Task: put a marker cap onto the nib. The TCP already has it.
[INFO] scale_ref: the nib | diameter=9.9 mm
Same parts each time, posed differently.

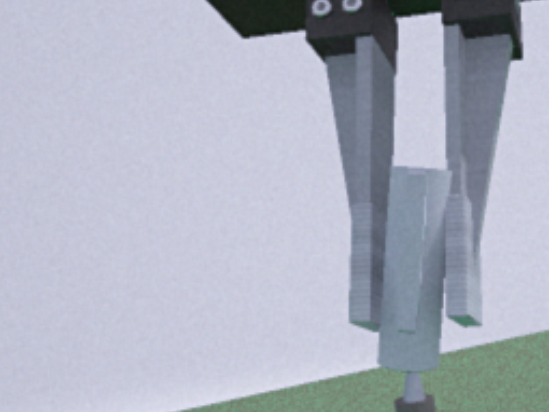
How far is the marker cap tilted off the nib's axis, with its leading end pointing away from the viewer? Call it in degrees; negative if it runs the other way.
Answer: 3

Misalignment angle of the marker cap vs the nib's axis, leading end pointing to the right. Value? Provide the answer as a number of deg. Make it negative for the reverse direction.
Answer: -8

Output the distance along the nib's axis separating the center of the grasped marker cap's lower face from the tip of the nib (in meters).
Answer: 0.0012 m

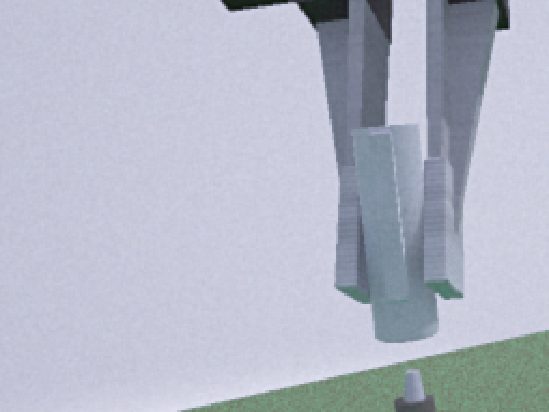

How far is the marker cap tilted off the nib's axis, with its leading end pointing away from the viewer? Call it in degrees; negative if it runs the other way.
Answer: 6

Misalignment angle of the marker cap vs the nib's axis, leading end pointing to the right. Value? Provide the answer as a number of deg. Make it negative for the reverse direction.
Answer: 2

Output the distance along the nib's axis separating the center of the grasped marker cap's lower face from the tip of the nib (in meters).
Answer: 0.0093 m

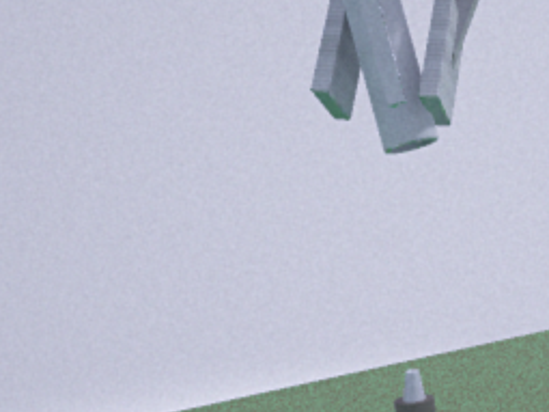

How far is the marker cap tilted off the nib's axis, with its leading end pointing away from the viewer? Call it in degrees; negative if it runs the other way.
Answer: -3

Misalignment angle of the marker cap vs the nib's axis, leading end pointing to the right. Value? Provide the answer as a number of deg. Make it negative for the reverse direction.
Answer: 11

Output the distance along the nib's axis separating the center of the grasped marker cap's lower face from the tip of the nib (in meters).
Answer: 0.0521 m

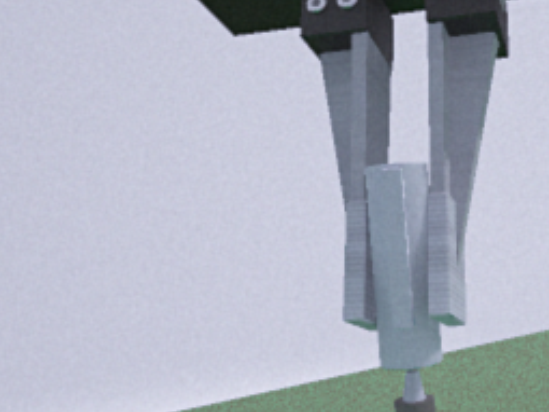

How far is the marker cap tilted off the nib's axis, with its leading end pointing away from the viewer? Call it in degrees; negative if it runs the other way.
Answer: 0

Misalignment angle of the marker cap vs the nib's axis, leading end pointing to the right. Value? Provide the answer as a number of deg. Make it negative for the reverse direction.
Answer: 0

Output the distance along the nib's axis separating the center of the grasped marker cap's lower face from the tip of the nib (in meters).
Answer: 0.0017 m

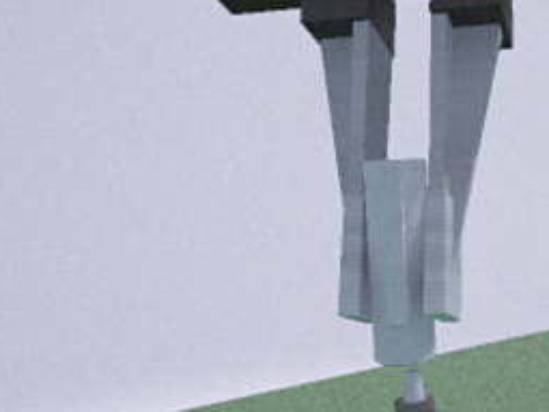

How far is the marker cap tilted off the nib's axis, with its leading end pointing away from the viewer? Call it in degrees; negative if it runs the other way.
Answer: 3

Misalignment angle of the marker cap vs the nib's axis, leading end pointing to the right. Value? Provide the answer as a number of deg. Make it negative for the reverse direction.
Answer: -1

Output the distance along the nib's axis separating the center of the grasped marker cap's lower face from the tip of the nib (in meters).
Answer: 0.0029 m

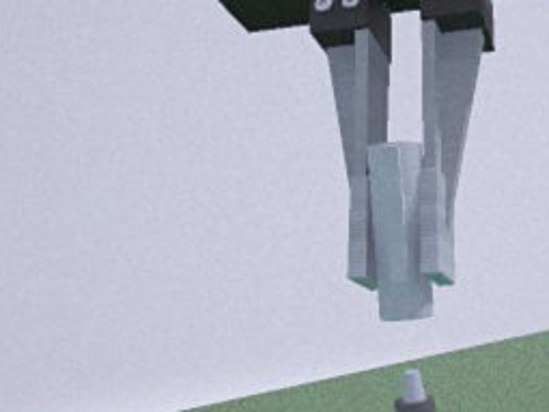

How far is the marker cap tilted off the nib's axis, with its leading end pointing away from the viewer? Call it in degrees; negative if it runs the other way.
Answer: -2

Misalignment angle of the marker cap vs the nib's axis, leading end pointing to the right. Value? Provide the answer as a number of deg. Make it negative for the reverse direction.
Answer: 0

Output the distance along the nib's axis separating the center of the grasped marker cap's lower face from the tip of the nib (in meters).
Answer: 0.0091 m

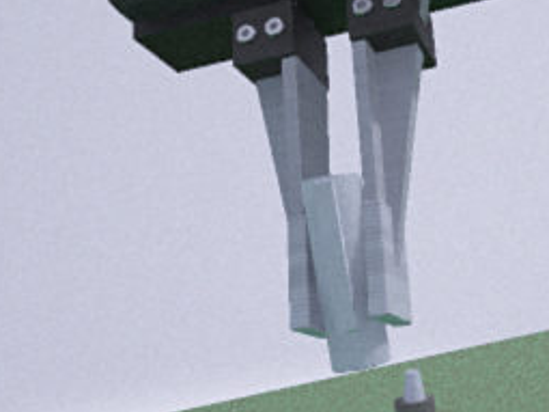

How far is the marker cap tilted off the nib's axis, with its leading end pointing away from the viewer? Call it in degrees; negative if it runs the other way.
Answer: -2

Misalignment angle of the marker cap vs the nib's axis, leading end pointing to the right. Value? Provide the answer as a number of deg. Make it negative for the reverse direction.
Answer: 5

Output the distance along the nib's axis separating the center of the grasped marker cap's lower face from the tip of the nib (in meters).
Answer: 0.0008 m

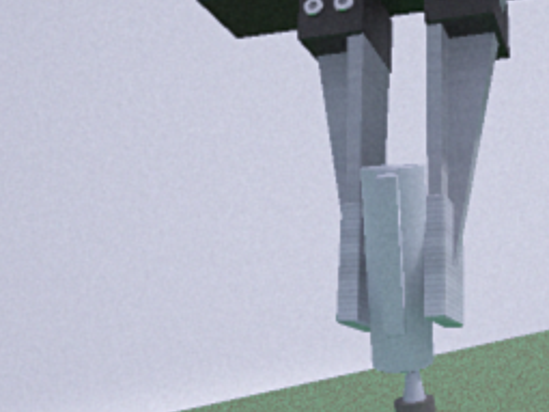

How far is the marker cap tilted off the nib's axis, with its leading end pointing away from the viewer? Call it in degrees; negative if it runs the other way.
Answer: 9

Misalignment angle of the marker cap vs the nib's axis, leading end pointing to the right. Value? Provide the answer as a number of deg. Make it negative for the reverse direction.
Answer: -1

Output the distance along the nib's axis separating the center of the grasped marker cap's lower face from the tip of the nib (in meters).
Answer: 0.0017 m
